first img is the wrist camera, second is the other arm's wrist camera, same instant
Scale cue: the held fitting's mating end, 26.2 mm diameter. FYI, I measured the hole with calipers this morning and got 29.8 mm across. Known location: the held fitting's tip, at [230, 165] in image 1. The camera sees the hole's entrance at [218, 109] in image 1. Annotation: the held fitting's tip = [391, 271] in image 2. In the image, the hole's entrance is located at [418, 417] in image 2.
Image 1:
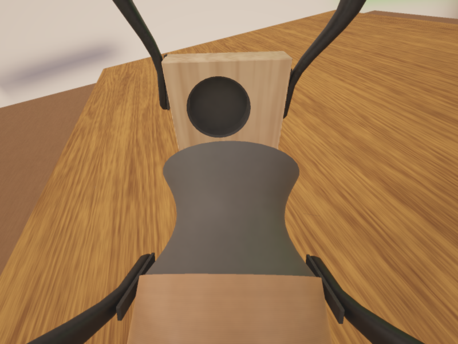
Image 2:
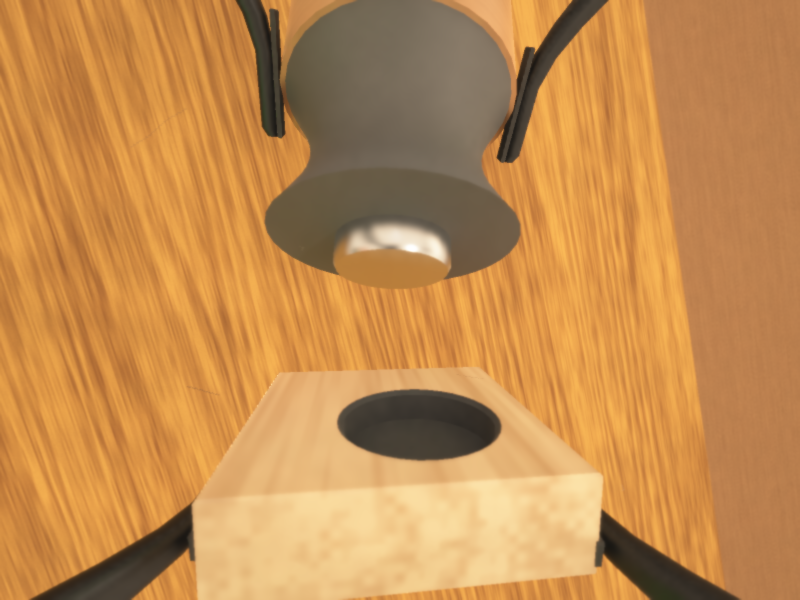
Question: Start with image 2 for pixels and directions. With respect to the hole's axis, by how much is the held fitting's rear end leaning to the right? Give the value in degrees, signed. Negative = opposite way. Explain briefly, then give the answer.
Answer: Tip at [391, 271]
50 mm back along its center line: [398, 91]
If it were straight, that would be at [393, 30]
The difference has a component of 4.0 px to the right
At about 4.28 px/mm, that's 4.0 / 4.28 = 0.9 mm
Its rear end leans asin(0.9 / 50) = 1° that way, so its tip points to the left
Answer: 1
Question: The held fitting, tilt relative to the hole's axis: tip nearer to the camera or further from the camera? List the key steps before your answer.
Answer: If it were straight, the held fitting would be seen about 88° from end-on
It's seen about 110° from end-on
Its rear end leans 110 - 88 = 22° further from the camera, so its tip points nearer to the camera
Answer: nearer
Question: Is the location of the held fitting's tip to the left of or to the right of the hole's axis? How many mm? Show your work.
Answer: Tip at [391, 271], hole at [418, 417]
Gap along the axis ≈ 28.1 mm
Pushed straight in, it lands at [391, 393]
Its miss has a component of 27.1 px to the left
Scale that way ≈ 4.67 px/mm
Offset = 27.1 / 4.67 = 5.8 mm
Answer: left, 5.8 mm
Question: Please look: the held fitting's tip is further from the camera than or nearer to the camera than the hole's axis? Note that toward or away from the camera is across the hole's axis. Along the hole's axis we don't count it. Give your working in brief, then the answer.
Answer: Image 2: tip at [391, 271], hole at [418, 417]
Image 1: tip at [230, 165], hole at [218, 109]
Let g be the gap along the axis, d the offset away from image 2's camera, and s the offset to the right in image 2
s ≈ -5.8 mm
In image 2 it looks 30.7 mm out along the axis: 0.91 g + 0.4 d + 0.02 s = 30.7
In image 1 it looks 23.4 mm out along the axis: 0.4 g + 0.91 d - 0.13 s = 23.4
Solving: g = 28.4 mm, d = 12.4 mm
Answer: further
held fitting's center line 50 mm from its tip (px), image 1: [229, 298]
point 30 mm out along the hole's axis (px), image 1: [220, 142]
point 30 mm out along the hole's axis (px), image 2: [420, 264]
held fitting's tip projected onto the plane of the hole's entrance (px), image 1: [227, 133]
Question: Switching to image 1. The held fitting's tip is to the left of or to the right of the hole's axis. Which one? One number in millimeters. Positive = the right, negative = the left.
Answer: 3.5
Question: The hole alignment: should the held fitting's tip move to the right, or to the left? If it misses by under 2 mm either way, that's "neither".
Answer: left
